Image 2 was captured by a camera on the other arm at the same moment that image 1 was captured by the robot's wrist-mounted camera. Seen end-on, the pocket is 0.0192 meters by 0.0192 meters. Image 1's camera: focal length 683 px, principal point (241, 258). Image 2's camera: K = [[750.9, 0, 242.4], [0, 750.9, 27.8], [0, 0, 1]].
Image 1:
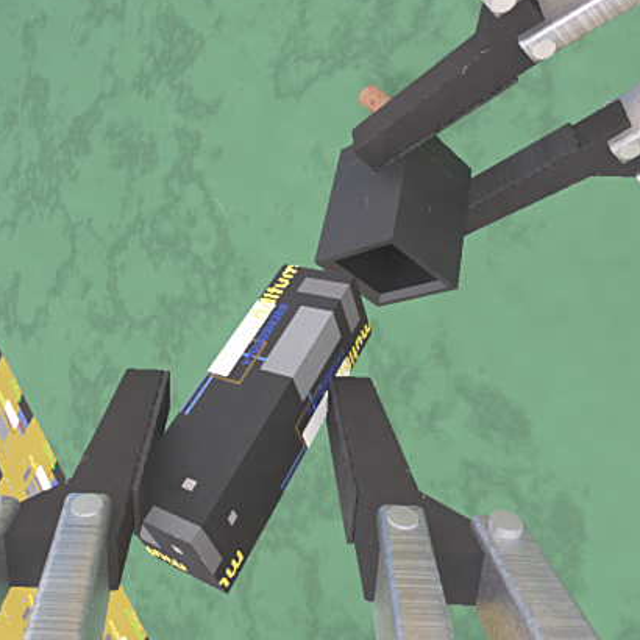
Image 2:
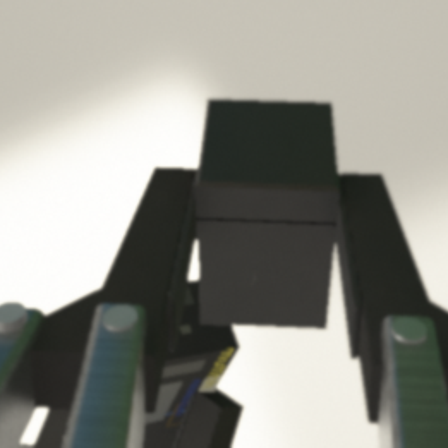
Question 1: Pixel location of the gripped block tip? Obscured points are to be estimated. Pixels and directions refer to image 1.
(327, 298)
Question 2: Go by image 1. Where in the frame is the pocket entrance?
(384, 275)
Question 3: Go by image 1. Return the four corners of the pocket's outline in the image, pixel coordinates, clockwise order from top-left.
(331, 266), (390, 248), (438, 285), (379, 299)
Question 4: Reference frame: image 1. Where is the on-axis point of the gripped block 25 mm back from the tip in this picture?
(277, 379)
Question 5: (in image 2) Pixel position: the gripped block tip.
(191, 316)
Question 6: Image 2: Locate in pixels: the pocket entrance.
(264, 275)
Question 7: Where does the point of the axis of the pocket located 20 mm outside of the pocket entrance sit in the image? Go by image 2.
(263, 334)
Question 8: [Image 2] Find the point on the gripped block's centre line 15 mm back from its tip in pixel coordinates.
(174, 351)
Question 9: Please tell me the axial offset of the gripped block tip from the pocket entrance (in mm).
15.1 mm
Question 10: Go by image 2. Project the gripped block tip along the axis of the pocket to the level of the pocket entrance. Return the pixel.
(189, 271)
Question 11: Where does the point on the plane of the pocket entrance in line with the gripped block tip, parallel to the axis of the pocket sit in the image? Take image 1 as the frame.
(339, 244)
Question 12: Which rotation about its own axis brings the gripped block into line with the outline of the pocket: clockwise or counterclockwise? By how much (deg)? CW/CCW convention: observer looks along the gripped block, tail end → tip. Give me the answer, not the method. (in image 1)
counterclockwise, 24°
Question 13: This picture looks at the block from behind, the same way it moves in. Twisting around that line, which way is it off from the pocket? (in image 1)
Clockwise.
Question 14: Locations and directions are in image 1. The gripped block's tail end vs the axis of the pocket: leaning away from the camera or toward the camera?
toward
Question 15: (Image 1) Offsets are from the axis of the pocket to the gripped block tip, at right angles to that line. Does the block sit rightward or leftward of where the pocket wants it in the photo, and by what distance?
Leftward, 12.3 mm
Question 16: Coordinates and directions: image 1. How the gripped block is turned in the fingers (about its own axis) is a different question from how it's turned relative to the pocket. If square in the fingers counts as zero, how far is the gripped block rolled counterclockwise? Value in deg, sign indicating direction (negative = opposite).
22
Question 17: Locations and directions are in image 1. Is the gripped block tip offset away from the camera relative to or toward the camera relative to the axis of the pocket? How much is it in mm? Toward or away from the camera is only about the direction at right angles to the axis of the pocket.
toward, 11.2 mm
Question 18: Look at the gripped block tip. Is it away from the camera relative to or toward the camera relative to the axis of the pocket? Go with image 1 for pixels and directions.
toward
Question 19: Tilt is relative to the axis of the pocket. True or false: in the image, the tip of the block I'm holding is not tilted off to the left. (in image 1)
True
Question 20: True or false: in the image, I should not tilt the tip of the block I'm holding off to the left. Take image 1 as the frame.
False
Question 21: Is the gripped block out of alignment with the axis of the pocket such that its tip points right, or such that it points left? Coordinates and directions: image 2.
right
